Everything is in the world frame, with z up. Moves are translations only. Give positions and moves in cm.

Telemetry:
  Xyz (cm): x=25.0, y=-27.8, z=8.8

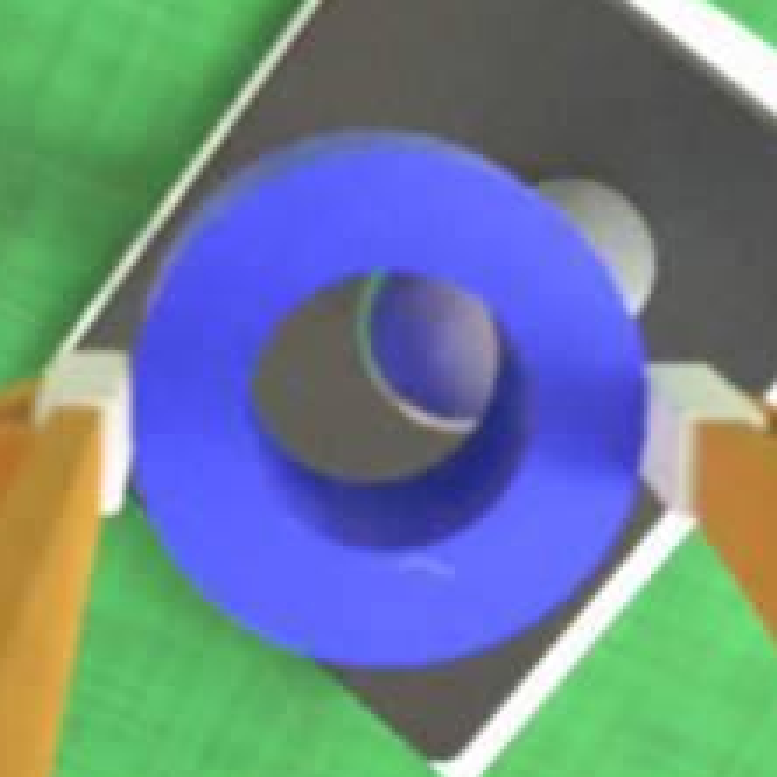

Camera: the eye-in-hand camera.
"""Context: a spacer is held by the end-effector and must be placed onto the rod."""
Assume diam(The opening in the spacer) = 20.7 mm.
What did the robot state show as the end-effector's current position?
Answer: x=25.0, y=-27.8, z=8.8
